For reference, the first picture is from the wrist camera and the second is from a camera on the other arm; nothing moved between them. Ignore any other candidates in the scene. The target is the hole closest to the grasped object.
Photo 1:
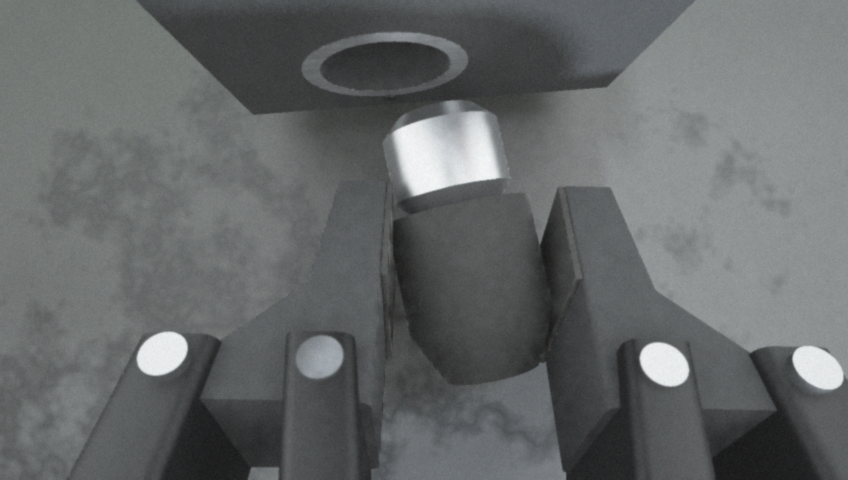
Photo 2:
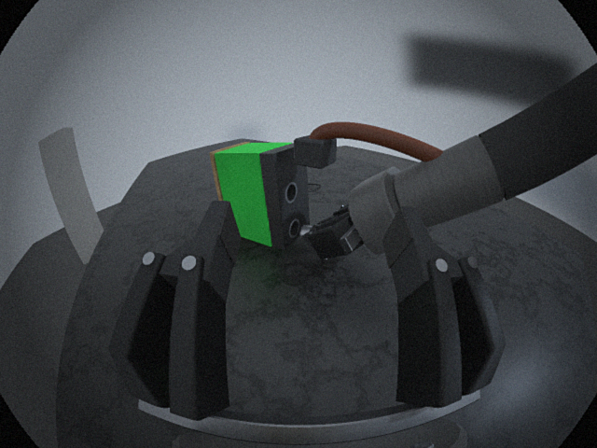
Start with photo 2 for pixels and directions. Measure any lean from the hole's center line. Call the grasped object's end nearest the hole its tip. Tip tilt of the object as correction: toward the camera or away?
As correction, the tip should be tilted 6° away from the camera.
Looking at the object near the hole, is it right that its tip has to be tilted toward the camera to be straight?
No
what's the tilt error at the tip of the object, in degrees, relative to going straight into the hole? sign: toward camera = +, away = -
+6°
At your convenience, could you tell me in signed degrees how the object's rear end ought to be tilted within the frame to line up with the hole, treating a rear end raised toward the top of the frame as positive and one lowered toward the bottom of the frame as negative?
-4°
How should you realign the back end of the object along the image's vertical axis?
Tilt it down
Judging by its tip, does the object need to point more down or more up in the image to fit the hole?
up
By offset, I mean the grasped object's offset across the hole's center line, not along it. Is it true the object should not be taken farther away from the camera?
Yes
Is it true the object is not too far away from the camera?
No
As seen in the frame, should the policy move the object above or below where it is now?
Above
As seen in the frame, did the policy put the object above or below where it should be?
Below
